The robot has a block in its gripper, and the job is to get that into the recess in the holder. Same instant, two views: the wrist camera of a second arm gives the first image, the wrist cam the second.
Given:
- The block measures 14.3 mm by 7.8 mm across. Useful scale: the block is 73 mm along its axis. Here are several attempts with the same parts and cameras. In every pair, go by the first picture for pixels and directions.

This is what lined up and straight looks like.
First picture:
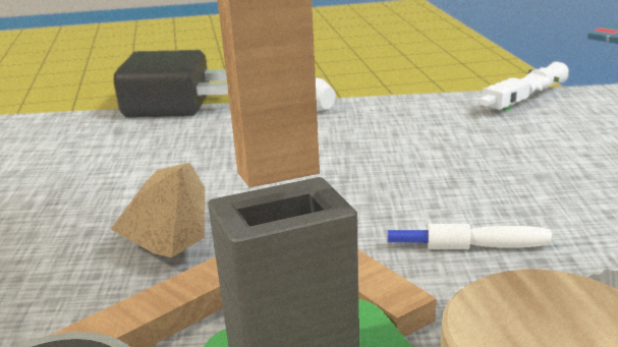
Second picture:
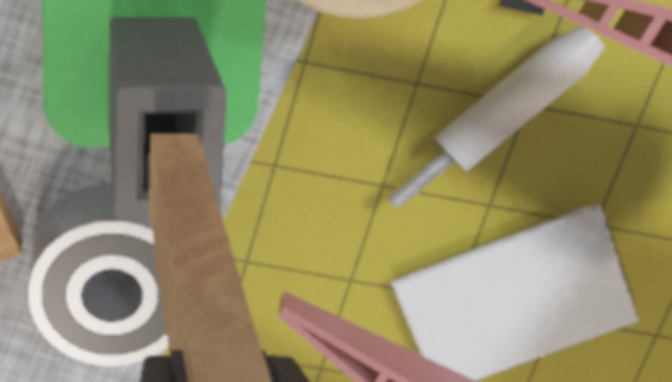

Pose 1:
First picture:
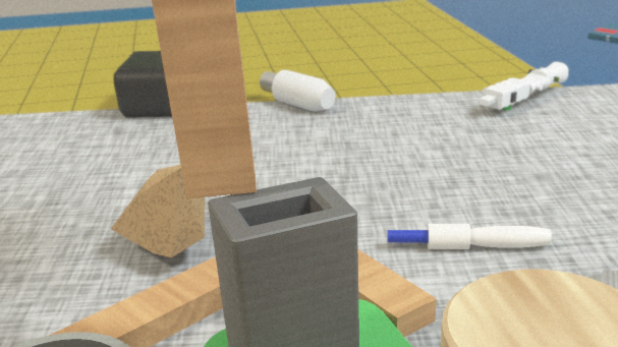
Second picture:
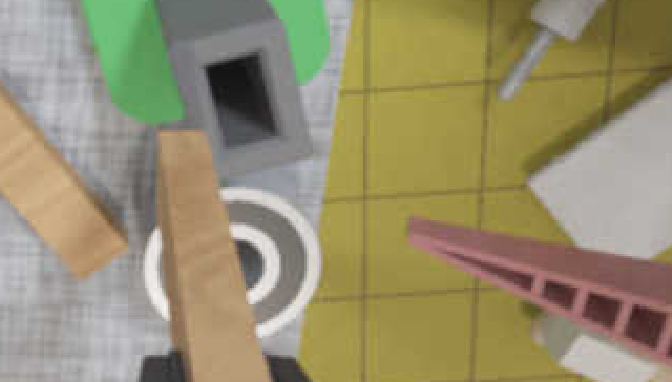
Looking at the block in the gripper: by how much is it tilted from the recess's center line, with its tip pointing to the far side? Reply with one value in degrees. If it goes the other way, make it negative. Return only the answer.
-1

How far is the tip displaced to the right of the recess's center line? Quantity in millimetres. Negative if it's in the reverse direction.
-11.6

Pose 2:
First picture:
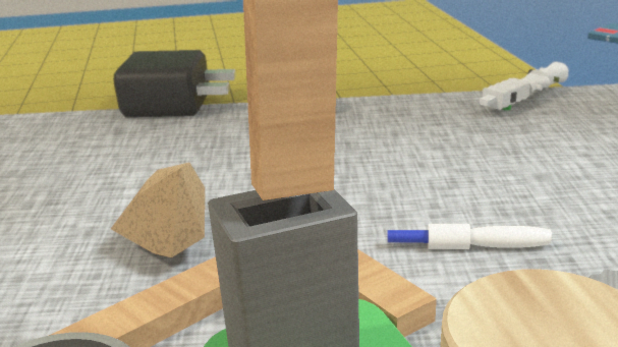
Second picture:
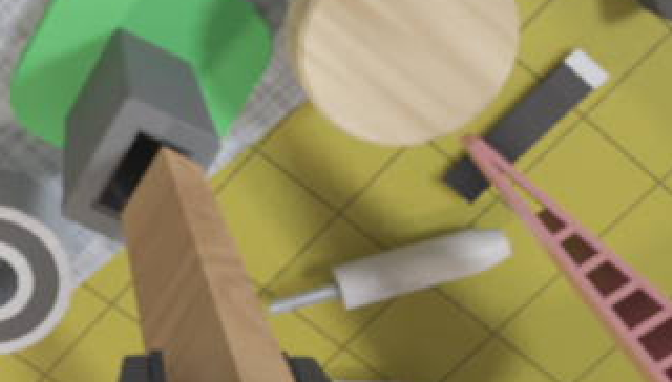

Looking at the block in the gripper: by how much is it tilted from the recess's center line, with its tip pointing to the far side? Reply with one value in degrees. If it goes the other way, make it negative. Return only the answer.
-1

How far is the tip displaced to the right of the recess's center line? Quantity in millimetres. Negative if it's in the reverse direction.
2.5

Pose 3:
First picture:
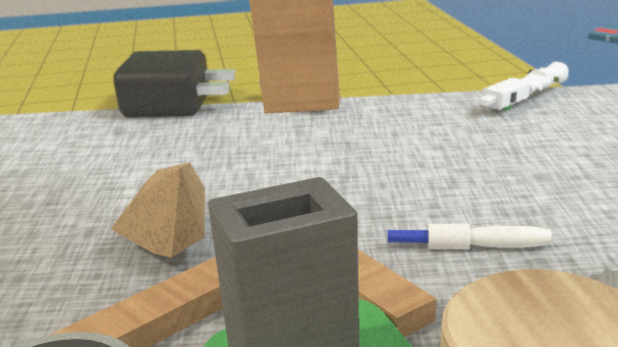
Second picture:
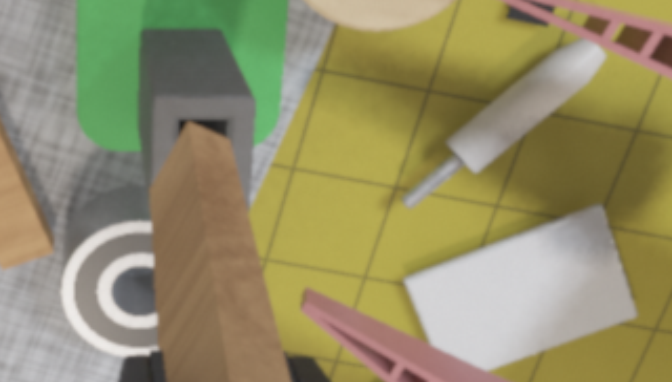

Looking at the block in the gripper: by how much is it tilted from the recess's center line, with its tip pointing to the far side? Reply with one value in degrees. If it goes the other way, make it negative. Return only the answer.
-2

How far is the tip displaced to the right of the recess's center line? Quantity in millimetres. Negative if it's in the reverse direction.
5.7

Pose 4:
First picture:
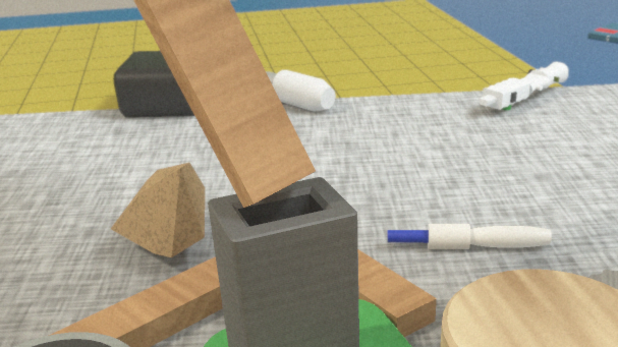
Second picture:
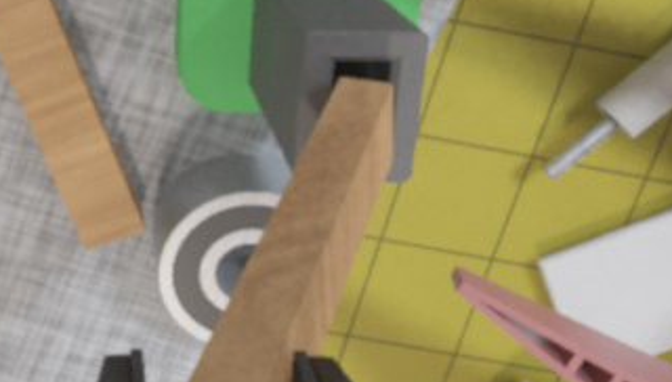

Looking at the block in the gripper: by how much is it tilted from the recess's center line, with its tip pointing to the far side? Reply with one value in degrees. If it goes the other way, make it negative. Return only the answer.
-24

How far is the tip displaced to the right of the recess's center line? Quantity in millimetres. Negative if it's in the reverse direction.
0.0
